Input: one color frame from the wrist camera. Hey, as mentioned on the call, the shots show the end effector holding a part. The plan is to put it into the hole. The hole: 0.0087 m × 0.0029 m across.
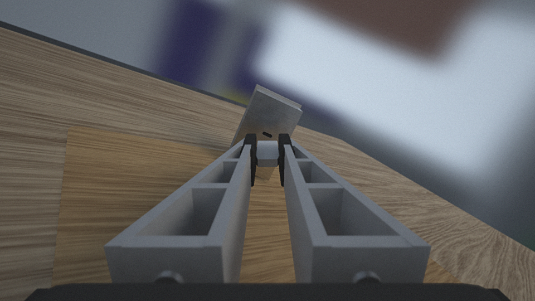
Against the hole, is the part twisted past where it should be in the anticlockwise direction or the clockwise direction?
anticlockwise

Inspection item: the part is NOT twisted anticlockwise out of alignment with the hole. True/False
False

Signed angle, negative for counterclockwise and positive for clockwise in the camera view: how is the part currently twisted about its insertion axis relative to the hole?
-24.6°
